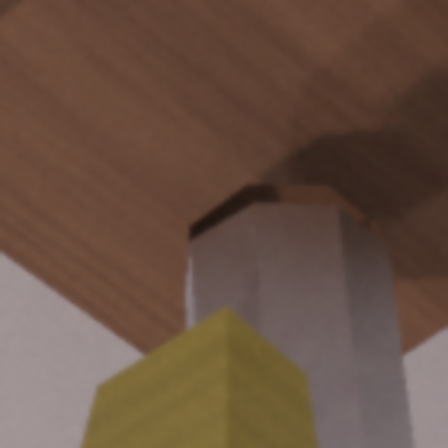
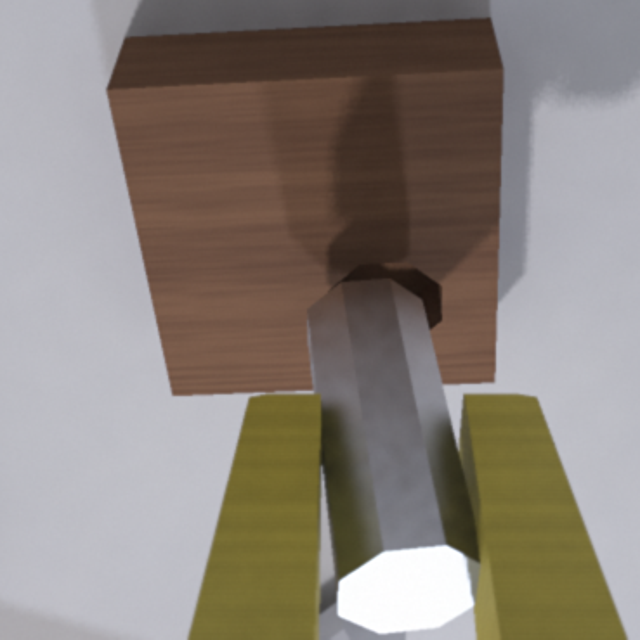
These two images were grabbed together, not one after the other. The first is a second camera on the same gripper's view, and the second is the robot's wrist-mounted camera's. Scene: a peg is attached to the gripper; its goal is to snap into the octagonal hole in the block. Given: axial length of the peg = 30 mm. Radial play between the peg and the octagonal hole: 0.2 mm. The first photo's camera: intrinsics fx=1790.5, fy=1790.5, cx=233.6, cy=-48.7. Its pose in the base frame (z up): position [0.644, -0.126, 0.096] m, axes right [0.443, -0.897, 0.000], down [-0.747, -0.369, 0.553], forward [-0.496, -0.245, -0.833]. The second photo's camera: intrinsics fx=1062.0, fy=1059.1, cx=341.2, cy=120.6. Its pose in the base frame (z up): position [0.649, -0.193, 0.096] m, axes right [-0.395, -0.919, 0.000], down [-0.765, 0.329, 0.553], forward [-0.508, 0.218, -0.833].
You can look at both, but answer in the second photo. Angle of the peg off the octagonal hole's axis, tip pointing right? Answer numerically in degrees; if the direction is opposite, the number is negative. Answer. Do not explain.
-6
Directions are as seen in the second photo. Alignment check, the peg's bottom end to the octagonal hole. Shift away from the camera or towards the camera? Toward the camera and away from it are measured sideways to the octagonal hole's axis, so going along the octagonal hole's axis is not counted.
Away
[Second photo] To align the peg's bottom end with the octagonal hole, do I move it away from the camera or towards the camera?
Away
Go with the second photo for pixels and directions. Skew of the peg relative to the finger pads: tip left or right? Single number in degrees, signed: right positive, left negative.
-6
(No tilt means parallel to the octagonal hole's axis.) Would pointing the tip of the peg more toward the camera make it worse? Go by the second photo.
Yes
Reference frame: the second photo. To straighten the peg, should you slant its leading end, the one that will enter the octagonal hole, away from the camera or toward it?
away
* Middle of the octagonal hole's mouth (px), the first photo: (283, 257)
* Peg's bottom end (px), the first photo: (285, 269)
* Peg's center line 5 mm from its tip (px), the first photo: (290, 335)
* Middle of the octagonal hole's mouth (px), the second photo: (385, 306)
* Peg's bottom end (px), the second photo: (364, 321)
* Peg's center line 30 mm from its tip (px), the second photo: (411, 590)
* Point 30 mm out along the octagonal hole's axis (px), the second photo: (397, 549)
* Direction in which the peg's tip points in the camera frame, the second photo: [-0.11, -0.59, 0.80]
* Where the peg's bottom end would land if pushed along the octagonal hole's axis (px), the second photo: (363, 292)
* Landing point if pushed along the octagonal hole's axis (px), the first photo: (284, 220)
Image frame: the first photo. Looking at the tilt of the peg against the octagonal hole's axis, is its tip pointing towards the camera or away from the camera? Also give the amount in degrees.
Towards, 7 degrees
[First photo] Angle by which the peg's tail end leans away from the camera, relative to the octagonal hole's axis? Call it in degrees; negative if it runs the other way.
7
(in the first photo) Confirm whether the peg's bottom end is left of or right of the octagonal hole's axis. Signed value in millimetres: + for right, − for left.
0.1
